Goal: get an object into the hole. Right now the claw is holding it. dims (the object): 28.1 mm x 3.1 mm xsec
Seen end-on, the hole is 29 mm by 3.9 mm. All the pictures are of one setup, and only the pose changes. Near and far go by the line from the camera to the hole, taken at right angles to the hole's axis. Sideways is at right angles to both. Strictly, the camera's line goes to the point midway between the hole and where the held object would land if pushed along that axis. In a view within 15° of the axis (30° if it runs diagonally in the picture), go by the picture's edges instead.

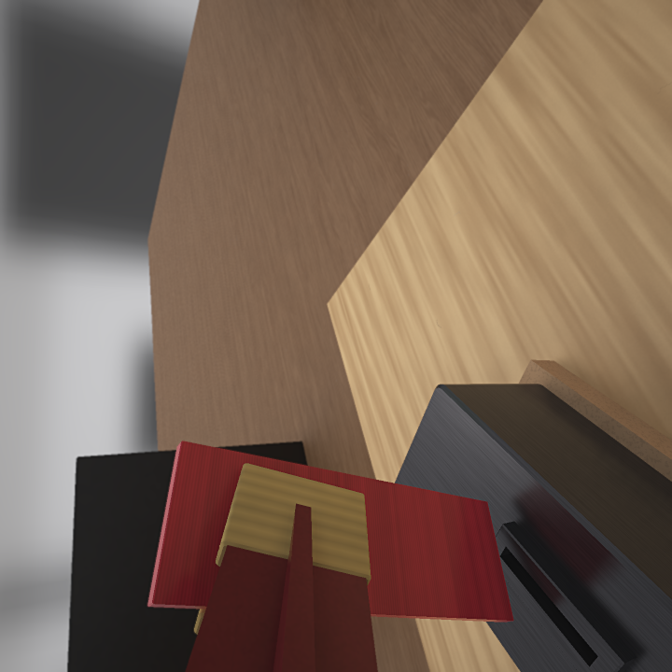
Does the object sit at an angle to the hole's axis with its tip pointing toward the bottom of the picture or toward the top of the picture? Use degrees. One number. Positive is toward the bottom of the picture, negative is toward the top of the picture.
13.2

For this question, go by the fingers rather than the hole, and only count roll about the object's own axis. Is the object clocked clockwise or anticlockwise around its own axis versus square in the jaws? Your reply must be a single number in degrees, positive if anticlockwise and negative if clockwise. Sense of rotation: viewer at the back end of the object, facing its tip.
-27.8

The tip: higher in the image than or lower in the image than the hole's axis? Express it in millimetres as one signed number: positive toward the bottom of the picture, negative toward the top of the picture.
-11.8
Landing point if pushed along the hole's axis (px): (507, 555)

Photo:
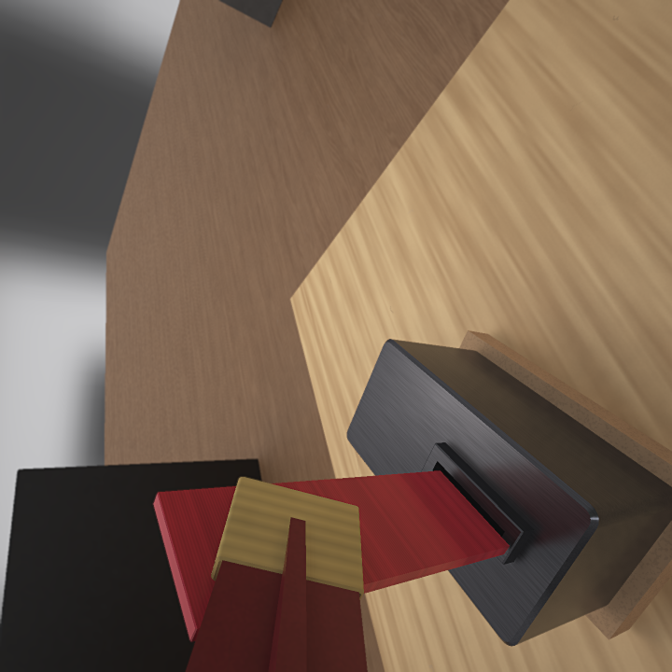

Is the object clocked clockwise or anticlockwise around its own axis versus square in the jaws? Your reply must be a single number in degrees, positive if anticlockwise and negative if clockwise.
-0.2

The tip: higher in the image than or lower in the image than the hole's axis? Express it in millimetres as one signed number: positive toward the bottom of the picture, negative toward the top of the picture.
3.1
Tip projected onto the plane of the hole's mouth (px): (475, 508)
